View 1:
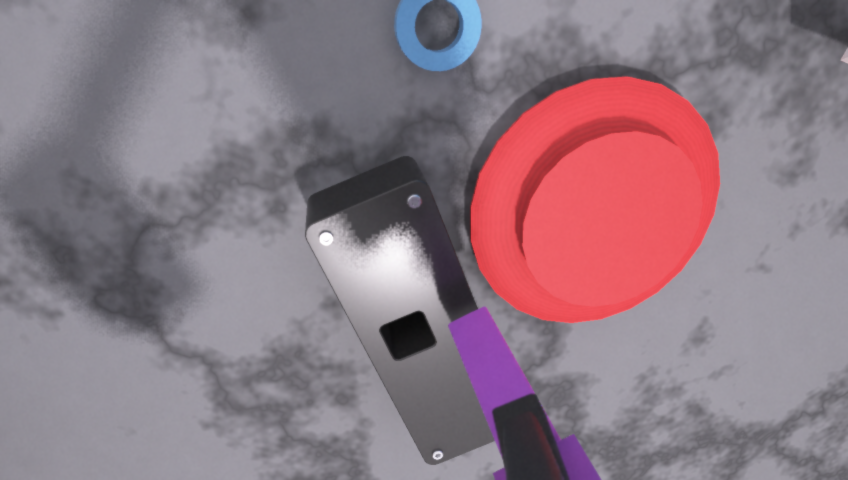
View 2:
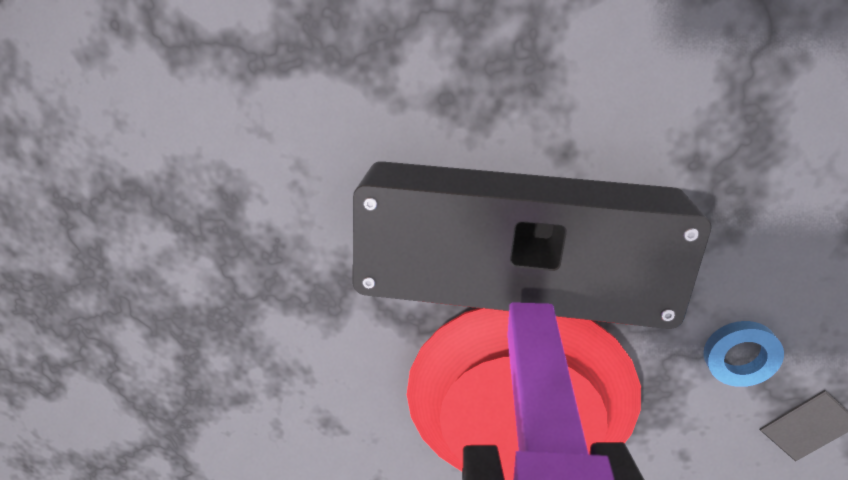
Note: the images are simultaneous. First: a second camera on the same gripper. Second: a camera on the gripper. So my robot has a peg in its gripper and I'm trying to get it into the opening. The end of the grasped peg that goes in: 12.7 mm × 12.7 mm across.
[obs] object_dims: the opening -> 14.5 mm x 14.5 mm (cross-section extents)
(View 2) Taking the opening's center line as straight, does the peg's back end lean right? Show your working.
Tip at (529,320)
50 mm back along its center line: (550,447)
If it were straight, that would be at (542,443)
The difference has a component of 7.4 px right
At about 4.65 px/mm, that's 7.4 / 4.65 = 1.6 mm
Its back end leans asin(1.6 / 50) = 2° that way, so its tip points left
=> Yes
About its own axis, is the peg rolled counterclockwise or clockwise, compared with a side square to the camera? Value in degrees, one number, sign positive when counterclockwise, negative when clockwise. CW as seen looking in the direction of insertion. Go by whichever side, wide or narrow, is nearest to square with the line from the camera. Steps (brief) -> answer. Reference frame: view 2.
Across its tip, its midline runs from (510,319) to (549,321)
Square to the camera, that would run from (510,322) to (549,317)
So it's rolled about 12° clockwise
=> -12
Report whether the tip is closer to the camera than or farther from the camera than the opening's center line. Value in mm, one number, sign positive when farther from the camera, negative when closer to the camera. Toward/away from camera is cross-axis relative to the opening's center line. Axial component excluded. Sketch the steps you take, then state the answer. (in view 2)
View 2: tip at (529,320), opening at (537,246)
View 1: tip at (474,330), opening at (408,336)
Let g be the gap along the axis, d the offset away from view 2's camera, and s the offset to the right in view 2
s ≈ -5.1 mm
In view 2 it looks 21.4 mm out along the axis: 0.43 g + 0.9 d + 0.03 s = 21.4
In view 1 it looks 3.0 mm out along the axis: 0.57 g - 0.34 d - 0.75 s = 3.0
Solving: g = 10.0 mm, d = 19.2 mm
=> 19.2
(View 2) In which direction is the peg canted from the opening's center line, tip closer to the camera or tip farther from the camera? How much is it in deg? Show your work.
Tip at (529,320)
50 mm back along its center line: (550,447)
If it were straight, that would be at (542,443)
The difference has a component of 5.3 px farther from the camera
At about 3.5 px/mm, that's 5.3 / 3.5 = 1.5 mm
Its back end leans asin(1.5 / 50) = 2° that way, so its tip points closer to the camera
=> Closer, 2°
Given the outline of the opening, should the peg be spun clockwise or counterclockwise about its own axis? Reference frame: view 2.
Clockwise
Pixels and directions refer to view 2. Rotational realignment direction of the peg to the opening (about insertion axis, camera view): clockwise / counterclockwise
clockwise
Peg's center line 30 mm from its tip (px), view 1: (503,391)
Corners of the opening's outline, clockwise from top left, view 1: (378,327), (421,310), (437,344), (395,361)
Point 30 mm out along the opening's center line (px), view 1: (423,399)
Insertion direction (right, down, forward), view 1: [-0.15, -0.42, 0.90]
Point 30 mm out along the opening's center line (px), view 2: (545,296)
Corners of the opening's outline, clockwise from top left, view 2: (516,222), (566,226), (558,270), (510,265)
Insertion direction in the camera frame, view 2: [0.12, -0.42, 0.90]
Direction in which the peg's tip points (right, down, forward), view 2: [0.09, -0.44, 0.89]
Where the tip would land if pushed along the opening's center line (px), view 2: (528,303)
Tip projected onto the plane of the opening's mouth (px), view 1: (466,312)
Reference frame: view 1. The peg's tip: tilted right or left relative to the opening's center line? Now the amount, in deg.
Left, 1°
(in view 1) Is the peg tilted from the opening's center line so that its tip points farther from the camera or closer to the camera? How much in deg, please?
Farther, 2°
